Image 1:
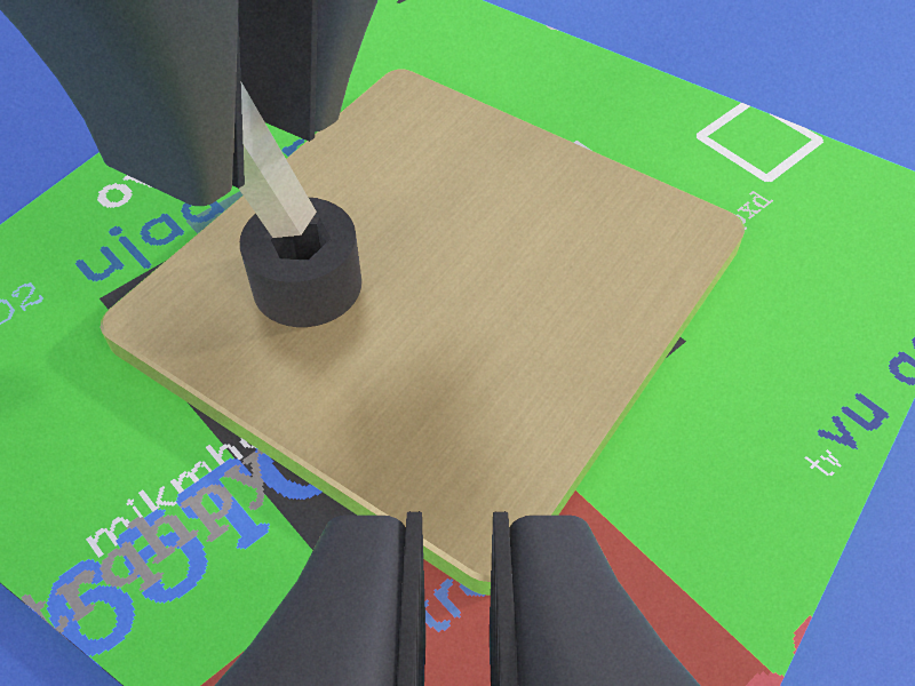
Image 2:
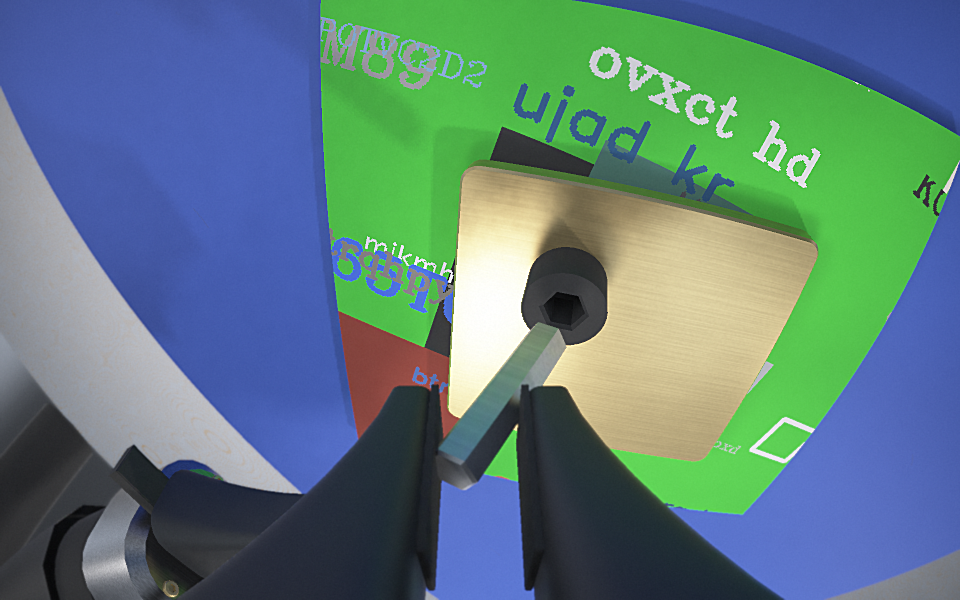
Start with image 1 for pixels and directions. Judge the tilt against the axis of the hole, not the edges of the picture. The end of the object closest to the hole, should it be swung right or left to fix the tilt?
It should be swung left.

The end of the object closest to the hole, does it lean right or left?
It leans right.

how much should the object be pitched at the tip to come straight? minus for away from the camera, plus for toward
+10.9°

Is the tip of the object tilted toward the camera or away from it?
away

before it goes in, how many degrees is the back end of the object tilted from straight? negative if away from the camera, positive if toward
+10.9°

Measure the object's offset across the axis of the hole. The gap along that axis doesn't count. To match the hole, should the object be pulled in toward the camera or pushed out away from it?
Pushed out

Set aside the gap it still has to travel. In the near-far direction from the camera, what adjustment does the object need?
Move it farther from the camera.

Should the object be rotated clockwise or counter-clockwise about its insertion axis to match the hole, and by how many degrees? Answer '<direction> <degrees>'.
clockwise 4.6

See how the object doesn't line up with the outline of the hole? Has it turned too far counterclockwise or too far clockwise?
counterclockwise

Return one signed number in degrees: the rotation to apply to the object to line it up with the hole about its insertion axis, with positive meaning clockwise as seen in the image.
4.6
